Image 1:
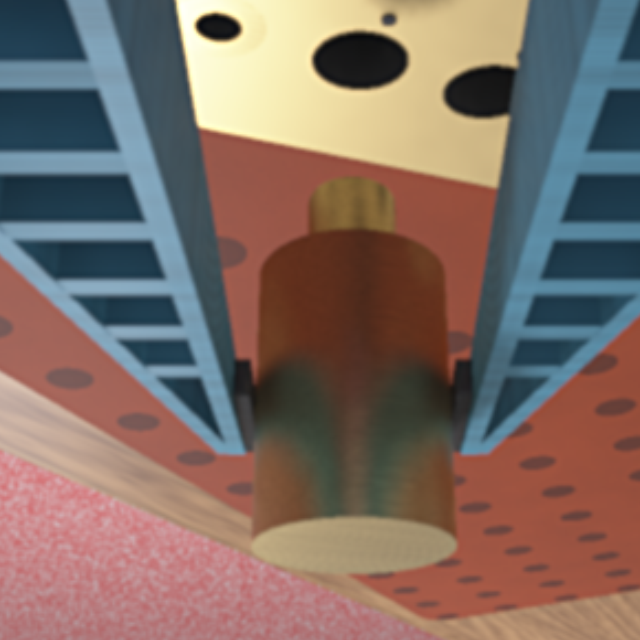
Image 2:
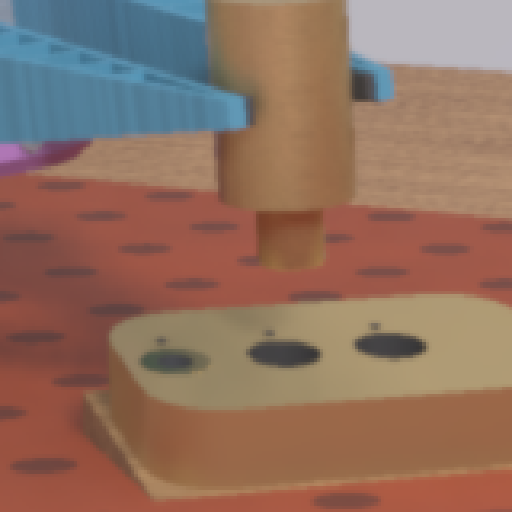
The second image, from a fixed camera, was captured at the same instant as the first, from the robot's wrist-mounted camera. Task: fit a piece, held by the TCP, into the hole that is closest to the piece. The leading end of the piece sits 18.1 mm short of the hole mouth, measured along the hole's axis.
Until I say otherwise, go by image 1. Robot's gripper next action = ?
Swing the piece's back end 7.1° away from the viewer, pivoting on its leading end. Move the piece 1.1 mm to the right and 3.4 mm toward the viewer. Then push it straight in.
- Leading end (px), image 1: (351, 201)
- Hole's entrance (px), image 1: (360, 61)
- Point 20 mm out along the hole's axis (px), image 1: (360, 203)
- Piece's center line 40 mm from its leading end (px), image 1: (353, 497)
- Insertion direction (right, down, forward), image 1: [0.00, -0.97, 0.23]
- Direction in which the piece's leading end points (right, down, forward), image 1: [-0.01, -0.94, 0.35]
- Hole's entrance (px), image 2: (284, 353)
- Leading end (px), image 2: (292, 262)
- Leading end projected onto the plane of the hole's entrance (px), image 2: (291, 361)
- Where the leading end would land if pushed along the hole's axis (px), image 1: (351, 77)
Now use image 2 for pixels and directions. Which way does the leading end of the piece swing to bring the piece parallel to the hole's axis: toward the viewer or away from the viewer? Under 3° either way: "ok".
Away
